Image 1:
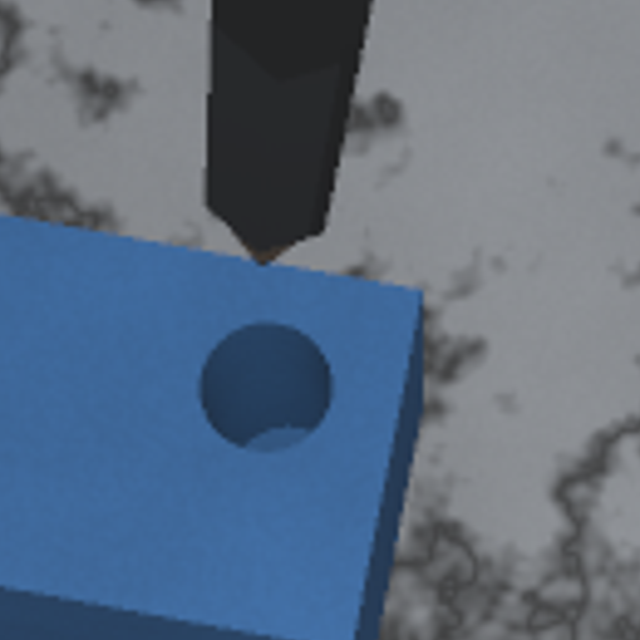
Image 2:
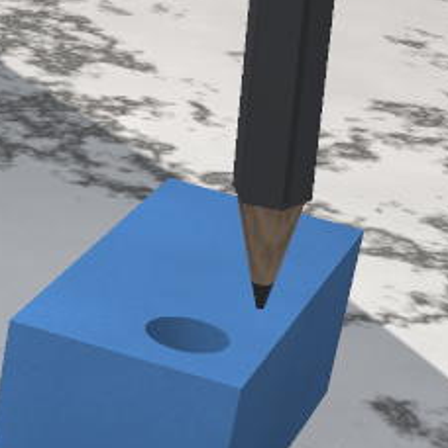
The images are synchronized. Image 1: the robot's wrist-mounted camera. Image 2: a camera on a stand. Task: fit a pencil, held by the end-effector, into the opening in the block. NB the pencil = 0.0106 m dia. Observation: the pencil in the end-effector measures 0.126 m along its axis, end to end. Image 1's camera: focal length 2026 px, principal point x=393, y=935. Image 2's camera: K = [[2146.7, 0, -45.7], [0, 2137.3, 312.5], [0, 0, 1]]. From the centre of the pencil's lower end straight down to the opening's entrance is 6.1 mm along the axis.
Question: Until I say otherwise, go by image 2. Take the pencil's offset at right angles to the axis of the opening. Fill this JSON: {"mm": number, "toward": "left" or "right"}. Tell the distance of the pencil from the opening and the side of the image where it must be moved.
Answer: {"mm": 8.7, "toward": "left"}
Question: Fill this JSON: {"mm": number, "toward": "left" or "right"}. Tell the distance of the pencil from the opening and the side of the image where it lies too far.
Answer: {"mm": 8.7, "toward": "right"}
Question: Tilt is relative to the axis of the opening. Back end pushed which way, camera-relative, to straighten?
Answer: Away from the camera.
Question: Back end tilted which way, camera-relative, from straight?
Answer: Toward the camera.
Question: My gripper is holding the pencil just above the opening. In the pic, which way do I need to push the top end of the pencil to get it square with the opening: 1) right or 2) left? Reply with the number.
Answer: 1
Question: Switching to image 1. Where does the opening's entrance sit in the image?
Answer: x=265, y=387
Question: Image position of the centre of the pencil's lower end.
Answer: x=262, y=259
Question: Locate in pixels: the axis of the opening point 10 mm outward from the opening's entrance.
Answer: x=255, y=343
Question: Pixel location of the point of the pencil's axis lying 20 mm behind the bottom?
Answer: x=273, y=170
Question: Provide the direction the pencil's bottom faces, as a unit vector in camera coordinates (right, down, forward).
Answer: [-0.10, 0.00, 0.99]
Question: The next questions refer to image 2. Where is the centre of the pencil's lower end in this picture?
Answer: x=260, y=307
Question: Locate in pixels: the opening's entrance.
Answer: x=187, y=334
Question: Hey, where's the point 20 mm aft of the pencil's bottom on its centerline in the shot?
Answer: x=273, y=172
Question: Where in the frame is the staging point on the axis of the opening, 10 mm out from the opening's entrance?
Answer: x=200, y=266
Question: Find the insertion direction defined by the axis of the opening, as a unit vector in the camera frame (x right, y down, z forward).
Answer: [-0.13, 0.90, 0.41]
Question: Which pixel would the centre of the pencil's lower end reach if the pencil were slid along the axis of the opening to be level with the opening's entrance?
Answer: x=251, y=348
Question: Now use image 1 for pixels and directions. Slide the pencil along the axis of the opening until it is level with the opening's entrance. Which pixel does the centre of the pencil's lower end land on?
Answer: x=268, y=289
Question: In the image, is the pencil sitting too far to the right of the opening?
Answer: Yes
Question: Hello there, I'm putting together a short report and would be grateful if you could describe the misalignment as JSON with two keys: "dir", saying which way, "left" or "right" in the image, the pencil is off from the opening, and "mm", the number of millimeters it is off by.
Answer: {"dir": "right", "mm": 2.0}
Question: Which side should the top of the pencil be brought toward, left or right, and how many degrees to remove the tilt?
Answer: Left, 6°
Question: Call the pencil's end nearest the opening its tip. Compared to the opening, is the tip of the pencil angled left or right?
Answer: Left.
